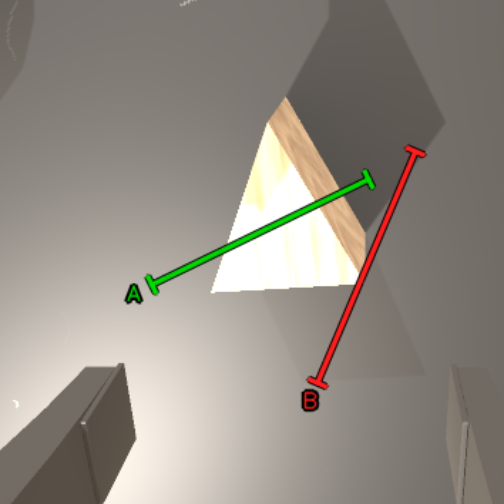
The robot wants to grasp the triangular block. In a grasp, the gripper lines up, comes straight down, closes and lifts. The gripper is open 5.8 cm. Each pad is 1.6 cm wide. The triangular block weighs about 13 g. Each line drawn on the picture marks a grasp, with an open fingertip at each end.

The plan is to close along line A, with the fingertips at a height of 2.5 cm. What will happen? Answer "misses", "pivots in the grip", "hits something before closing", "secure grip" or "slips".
secure grip
